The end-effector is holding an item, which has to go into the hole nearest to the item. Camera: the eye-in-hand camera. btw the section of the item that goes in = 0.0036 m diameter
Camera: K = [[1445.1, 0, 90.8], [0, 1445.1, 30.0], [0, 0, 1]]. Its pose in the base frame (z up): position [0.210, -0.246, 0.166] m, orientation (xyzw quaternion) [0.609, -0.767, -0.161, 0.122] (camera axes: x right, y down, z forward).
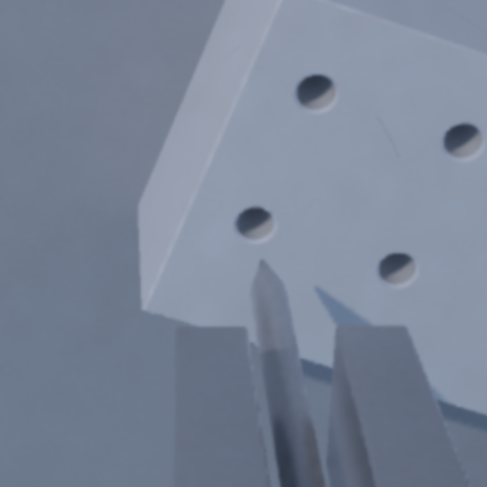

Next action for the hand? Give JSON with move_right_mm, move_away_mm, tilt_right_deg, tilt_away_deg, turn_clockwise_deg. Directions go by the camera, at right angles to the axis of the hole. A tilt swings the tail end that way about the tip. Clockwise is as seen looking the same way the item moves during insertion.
{"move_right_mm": -0.1, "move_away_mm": 0.0, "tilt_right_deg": 0, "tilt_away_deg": 0, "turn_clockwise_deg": 0}

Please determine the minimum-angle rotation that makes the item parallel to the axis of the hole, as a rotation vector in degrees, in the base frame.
[0, 0, 0]

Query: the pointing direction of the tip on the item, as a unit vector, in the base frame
[0.01, 0.00, -1.00]

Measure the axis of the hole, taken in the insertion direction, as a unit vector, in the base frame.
[0.00, 0.00, -1.00]
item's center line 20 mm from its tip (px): (285,387)
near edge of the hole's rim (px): (252,209)
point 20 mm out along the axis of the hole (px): (276,338)
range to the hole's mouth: 15.3 cm
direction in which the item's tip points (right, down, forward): [0.01, -0.40, 0.92]
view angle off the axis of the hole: 31 degrees
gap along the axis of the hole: 7.0 mm
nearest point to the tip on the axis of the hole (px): (262,261)
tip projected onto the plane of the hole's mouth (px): (256,225)
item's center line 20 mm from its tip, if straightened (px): (285,385)
